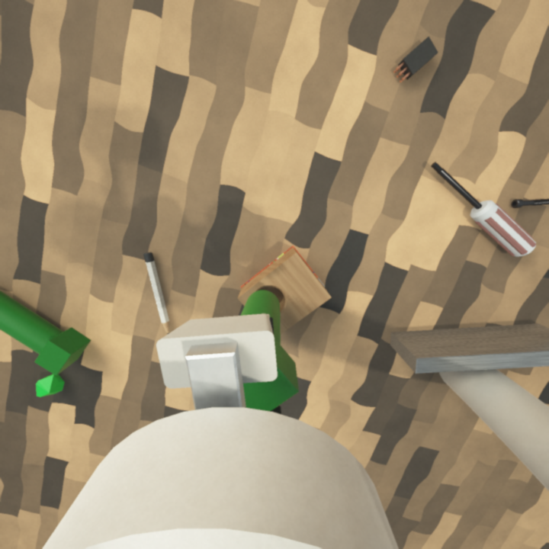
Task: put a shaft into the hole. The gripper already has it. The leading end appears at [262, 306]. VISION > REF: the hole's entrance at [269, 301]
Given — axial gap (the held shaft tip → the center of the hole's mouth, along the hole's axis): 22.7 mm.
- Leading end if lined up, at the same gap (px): [269, 310]
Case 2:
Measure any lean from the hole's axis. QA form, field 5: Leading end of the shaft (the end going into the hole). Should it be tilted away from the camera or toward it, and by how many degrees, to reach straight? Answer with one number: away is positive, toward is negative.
-3°
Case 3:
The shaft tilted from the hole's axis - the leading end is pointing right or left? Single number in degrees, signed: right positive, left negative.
+2
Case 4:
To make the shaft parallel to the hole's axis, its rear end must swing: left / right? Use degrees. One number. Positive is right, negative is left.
+2
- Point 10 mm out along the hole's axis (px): [269, 305]
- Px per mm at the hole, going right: 1.0
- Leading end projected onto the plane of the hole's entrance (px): [263, 298]
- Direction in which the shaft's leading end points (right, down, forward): [0.03, -0.20, 0.98]
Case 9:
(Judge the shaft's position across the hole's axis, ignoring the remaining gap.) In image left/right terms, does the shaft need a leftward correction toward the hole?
No
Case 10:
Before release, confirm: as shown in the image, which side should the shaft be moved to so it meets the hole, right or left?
Right
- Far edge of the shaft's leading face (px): [261, 322]
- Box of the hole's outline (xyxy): [253, 286, 285, 316]
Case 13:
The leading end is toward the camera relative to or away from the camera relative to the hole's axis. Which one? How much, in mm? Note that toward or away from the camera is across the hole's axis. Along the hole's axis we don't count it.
Toward, 3 mm
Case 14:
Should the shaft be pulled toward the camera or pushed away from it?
pushed
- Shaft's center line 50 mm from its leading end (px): [258, 327]
